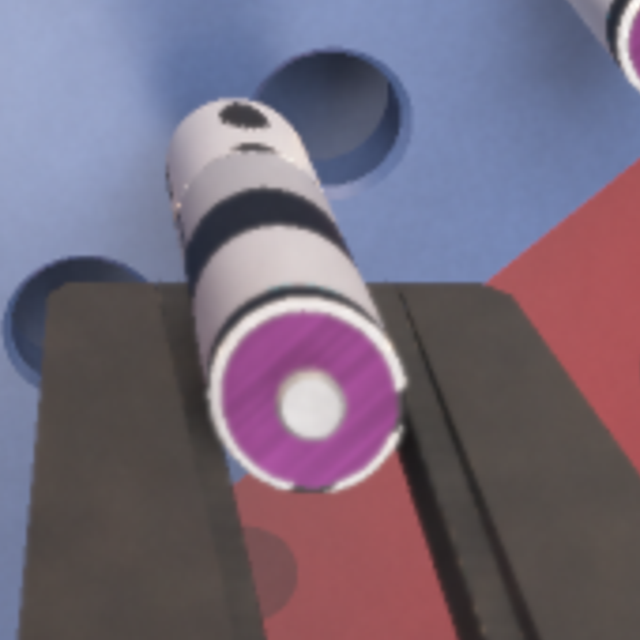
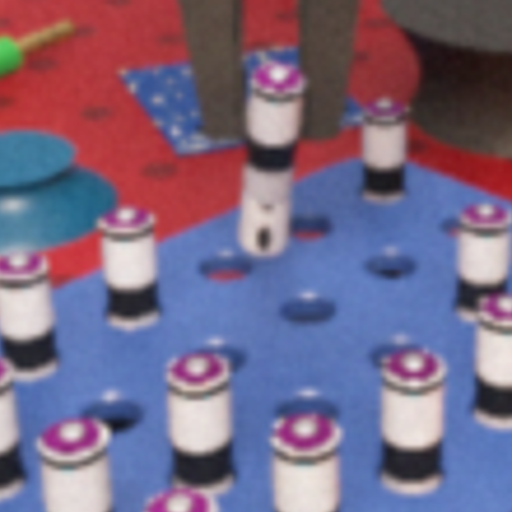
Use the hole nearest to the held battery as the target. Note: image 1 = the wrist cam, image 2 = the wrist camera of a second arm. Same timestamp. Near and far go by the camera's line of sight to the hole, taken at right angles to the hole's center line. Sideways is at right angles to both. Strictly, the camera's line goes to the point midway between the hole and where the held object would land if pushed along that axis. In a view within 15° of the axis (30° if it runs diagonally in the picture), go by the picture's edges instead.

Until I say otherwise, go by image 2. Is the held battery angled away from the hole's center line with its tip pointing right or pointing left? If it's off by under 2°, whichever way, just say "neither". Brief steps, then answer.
Tip at (263, 239)
30 mm back along its center line: (273, 132)
If it were straight, that would be at (259, 114)
The difference has a component of 12.2 px right
At about 4.8 px/mm, that's 12.2 / 4.8 = 2.5 mm
Its rear end leans asin(2.5 / 30) = 5° that way, so its tip points left
Answer: Left
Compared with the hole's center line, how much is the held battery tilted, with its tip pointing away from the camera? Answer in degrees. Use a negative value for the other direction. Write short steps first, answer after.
If it were straight, the held battery would be seen about 61° from end-on
It's seen about 48° from end-on
Its rear end leans 61 - 48 = 13° towards the camera, so its tip points away from the camera
Answer: 13
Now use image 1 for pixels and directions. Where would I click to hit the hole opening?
(329, 124)
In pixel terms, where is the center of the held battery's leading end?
(235, 167)
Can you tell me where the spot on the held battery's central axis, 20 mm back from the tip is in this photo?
(262, 254)
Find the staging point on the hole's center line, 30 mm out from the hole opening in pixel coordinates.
(434, 356)
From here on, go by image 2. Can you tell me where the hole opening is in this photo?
(225, 265)
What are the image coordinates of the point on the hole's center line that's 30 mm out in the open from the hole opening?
(220, 142)
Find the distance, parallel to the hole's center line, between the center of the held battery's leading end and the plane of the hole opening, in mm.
6.3 mm
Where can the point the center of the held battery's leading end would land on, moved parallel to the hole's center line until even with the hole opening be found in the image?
(264, 264)
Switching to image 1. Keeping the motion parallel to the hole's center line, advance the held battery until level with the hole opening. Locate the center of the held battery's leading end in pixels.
(220, 126)
